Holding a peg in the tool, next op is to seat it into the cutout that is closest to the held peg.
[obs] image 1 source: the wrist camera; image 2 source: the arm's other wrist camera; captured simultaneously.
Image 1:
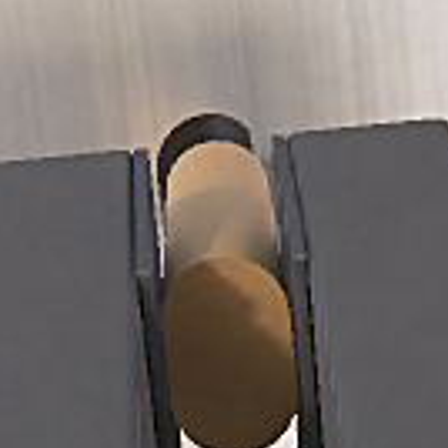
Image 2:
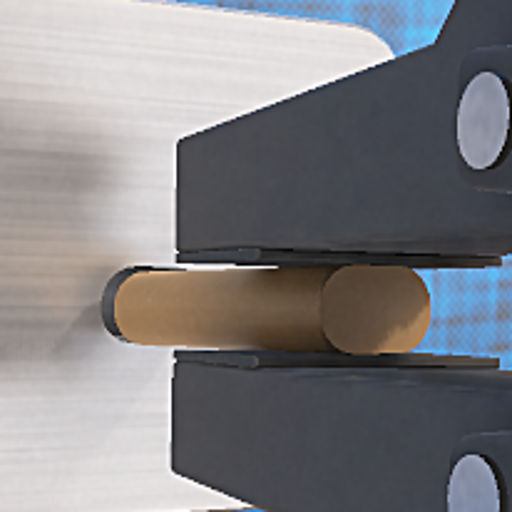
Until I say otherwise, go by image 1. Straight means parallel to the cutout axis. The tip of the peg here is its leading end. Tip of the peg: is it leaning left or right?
Right.

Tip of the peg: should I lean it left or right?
Left.

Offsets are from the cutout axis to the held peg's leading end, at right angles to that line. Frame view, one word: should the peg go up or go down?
up

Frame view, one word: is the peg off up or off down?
down
